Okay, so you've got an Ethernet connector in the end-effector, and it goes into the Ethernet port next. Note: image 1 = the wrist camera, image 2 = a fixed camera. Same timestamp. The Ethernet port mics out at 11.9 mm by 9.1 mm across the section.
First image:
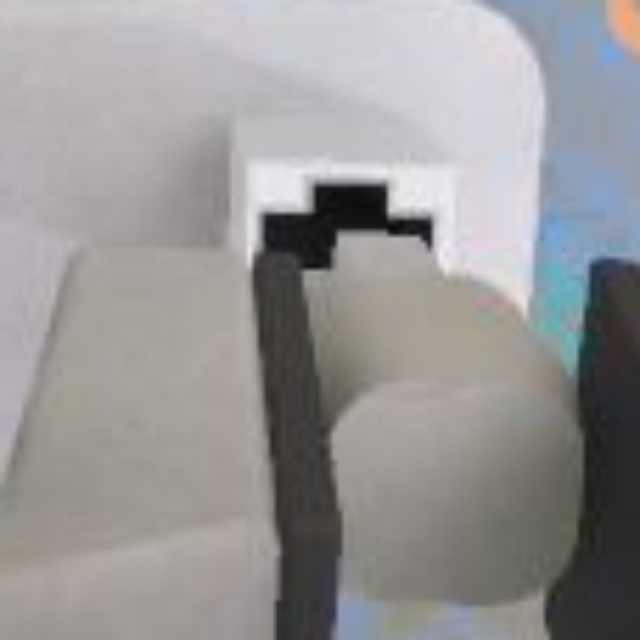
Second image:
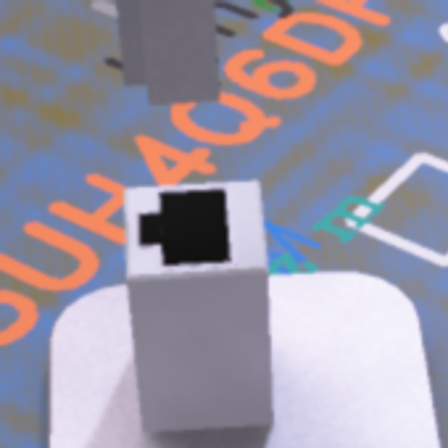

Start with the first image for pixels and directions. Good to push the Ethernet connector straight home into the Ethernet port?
Yes. It's lined up and straight, so slide it straight in.
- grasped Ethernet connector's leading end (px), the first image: (371,322)
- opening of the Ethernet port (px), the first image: (345,262)
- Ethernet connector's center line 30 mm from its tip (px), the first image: (437,463)
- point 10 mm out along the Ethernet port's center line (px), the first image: (359,293)
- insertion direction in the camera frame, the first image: [0.04, -0.31, 0.95]
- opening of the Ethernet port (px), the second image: (194,226)
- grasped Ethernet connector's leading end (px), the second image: (182,68)
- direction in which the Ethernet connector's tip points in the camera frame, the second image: [0.02, 0.65, 0.76]
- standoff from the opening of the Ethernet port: 0.0187 m
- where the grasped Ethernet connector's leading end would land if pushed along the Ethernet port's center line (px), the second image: (193,227)
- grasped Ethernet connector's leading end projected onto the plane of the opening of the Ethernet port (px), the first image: (344,261)
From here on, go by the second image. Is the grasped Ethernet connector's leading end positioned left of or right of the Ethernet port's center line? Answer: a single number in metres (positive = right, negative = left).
-0.0001
